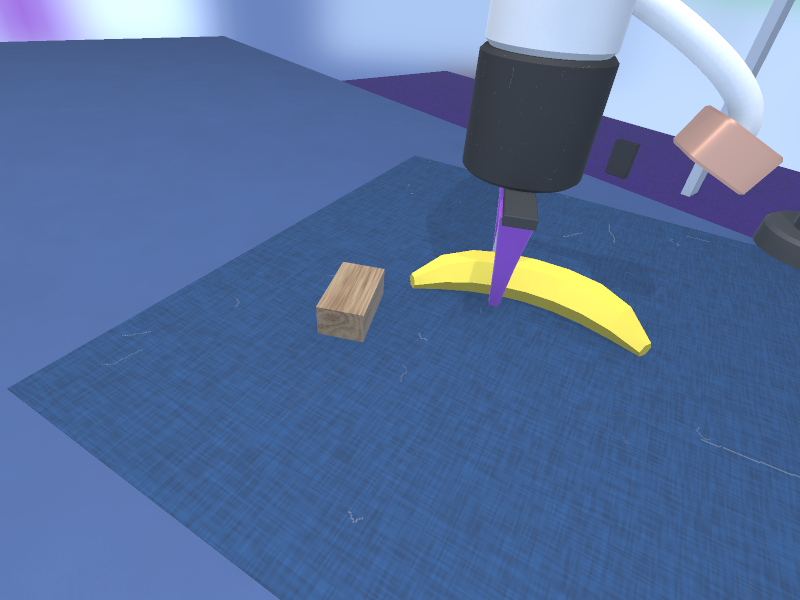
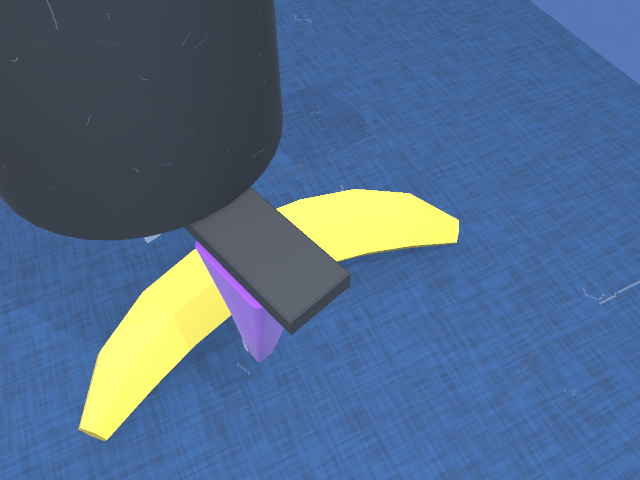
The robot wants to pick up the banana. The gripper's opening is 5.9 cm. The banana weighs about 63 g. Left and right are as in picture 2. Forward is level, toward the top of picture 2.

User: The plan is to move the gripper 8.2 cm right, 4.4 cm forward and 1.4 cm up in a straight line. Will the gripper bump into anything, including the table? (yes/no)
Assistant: no
